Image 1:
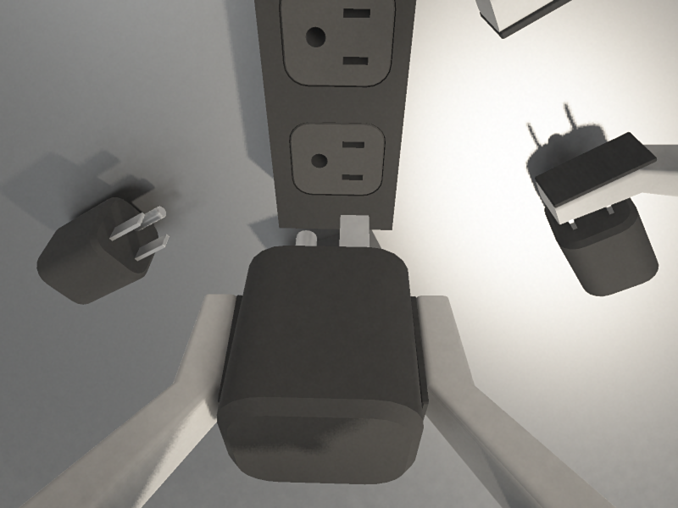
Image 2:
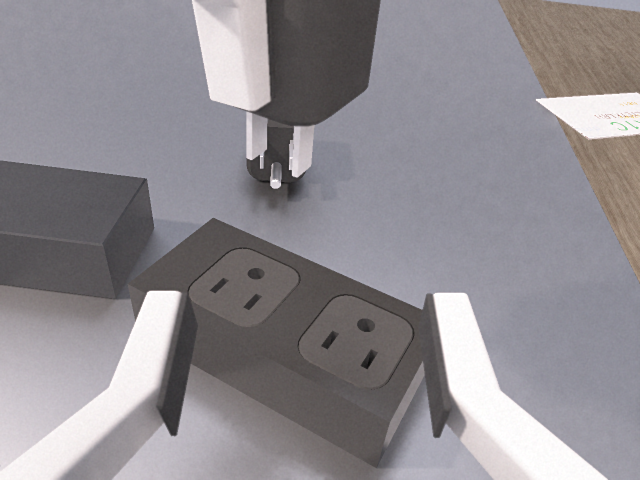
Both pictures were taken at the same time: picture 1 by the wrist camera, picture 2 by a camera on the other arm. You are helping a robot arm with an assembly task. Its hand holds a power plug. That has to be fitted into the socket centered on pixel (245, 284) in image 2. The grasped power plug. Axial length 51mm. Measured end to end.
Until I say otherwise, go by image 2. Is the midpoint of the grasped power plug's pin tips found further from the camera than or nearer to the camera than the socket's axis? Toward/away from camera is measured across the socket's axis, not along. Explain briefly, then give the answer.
Image 2: leading end at (290, 154), socket at (245, 284)
Image 1: leading end at (331, 237), socket at (337, 161)
Let g be the gap along the axis, d the offset away from image 2's camera, and s the offset to the right in image 2
s ≈ 11.6 mm
In image 2 it looks 31.5 mm out along the axis: 0.72 g + 0.69 d - 0.03 s = 31.5
In image 1 it looks -0.3 mm across the axis (right is positive): -0.81 d - 0.59 s = -0.3
Solving: g = 52.0 mm, d = -8.1 mm
Answer: Nearer
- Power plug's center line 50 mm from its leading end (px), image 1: (320, 446)
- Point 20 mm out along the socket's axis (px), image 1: (335, 199)
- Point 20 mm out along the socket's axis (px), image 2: (244, 234)
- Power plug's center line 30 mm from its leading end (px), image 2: (296, 29)
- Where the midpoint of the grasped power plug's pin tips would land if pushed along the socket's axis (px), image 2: (282, 302)
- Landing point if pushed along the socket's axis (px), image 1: (338, 122)

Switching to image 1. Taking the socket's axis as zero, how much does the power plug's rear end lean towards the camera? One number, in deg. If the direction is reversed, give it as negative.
0
